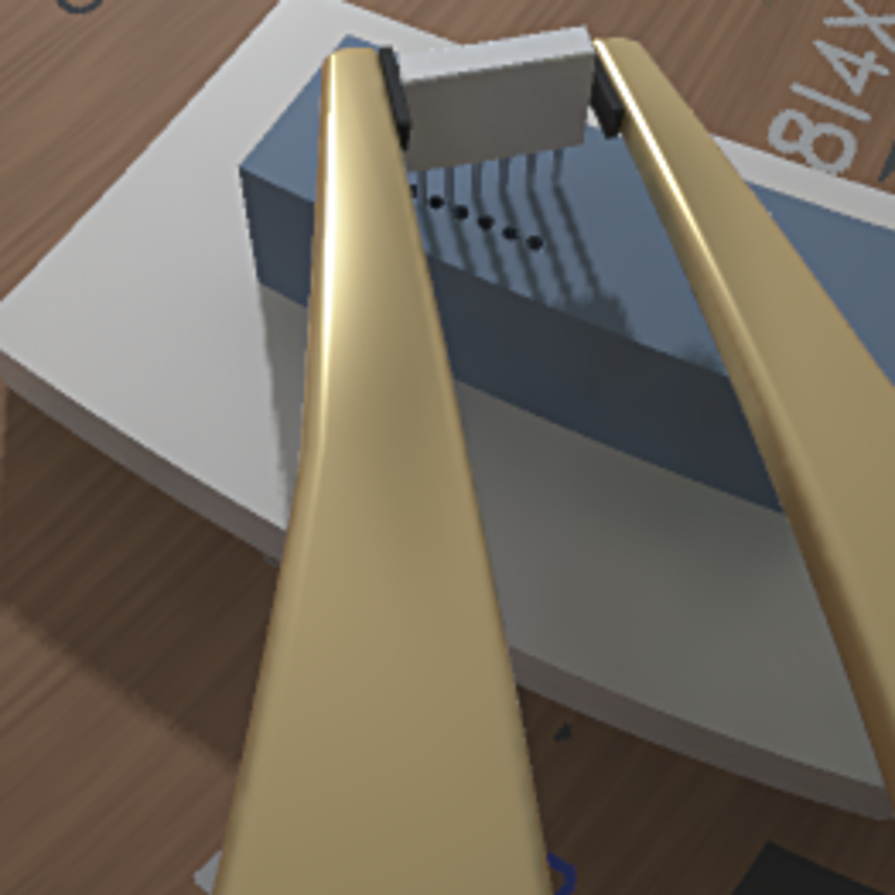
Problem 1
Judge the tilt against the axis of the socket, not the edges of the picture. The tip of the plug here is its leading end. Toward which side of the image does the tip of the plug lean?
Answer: Right

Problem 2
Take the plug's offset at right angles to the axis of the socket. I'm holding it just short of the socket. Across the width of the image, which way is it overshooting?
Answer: To the right.

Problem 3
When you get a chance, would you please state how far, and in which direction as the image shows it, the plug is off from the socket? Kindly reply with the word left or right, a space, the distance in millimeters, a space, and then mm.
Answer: right 1.6 mm

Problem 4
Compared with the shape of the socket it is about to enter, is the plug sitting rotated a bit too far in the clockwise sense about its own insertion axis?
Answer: No

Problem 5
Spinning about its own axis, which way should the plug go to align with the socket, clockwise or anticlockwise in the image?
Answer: It should go clockwise.

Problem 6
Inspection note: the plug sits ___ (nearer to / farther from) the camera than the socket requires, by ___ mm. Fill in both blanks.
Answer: Farther from, 4.1 mm

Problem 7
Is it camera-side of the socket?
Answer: No.

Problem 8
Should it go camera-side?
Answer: Yes.
